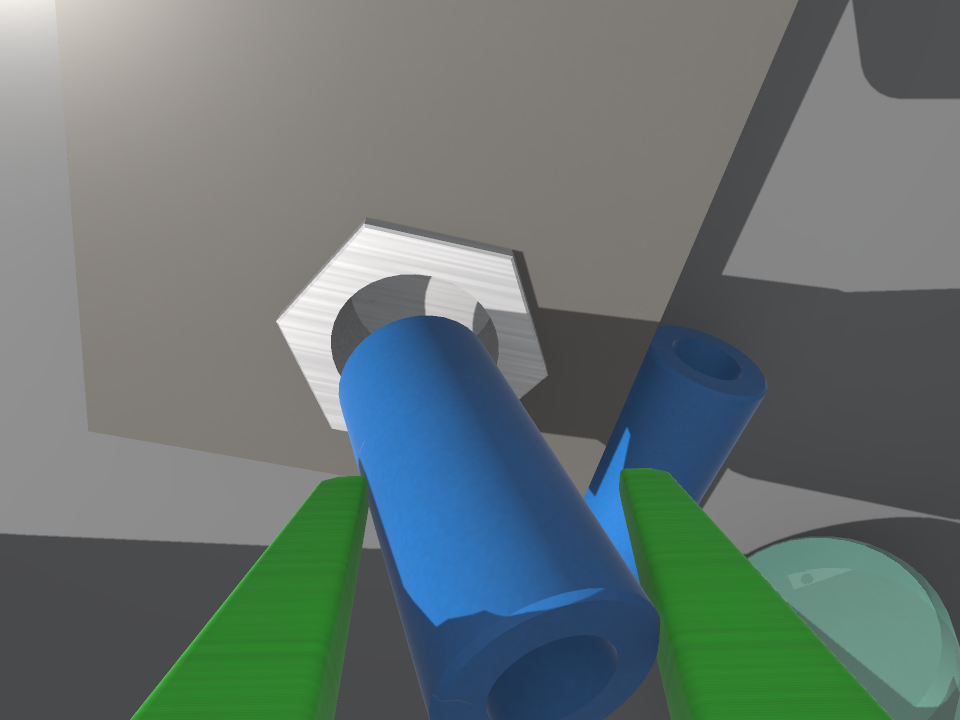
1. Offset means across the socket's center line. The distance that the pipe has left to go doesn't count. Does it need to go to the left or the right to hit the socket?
left
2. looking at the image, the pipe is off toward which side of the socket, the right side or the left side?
the right side
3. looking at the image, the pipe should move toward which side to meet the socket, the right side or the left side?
the left side
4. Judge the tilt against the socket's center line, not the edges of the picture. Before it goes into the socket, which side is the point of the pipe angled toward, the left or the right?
It's angled toward the left.
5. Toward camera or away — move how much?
3 mm toward the camera.
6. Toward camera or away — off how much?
3 mm away from the camera.
